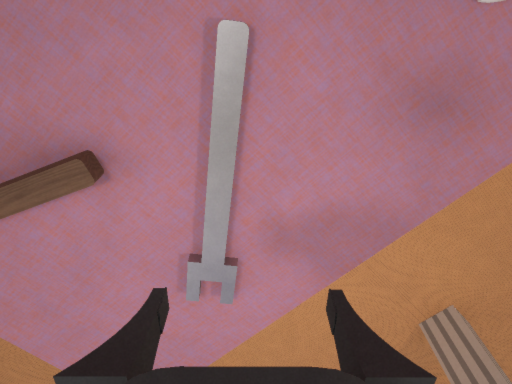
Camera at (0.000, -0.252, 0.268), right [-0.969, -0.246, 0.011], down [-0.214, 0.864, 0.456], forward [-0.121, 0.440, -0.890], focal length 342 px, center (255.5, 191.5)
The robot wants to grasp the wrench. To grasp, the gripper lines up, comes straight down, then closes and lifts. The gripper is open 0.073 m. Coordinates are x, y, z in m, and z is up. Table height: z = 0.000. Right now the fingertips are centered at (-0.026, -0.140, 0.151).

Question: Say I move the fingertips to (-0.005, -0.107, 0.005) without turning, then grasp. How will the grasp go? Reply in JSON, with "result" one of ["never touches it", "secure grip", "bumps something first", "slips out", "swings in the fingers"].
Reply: {"result": "secure grip"}
